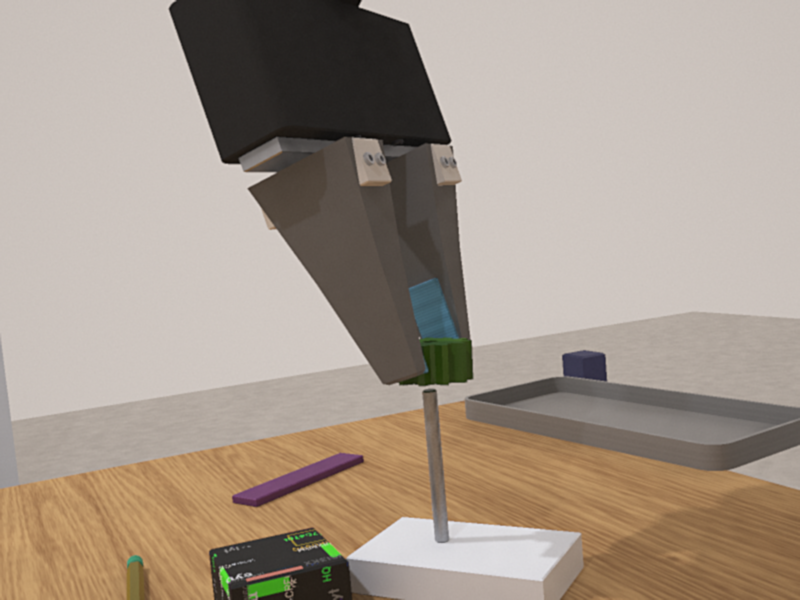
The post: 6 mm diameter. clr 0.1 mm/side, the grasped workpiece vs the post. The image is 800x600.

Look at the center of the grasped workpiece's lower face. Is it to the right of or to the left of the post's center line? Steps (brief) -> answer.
Leading end at (431, 380), post at (429, 389)
Gap along the axis ≈ 3.8 mm
Pushed straight on, it lands at (432, 389)
Its miss has a component of 3.3 px to the right
Scale that way ≈ 2.49 px/mm
Offset = 3.3 / 2.49 = 1.3 mm
Answer: Right
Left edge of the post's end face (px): (423, 390)
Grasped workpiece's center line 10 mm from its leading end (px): (430, 355)
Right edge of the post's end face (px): (435, 389)
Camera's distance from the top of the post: 35.9 cm
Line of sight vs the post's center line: 79°
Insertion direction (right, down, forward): [0.09, 0.99, 0.09]
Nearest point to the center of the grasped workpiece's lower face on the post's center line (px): (428, 380)
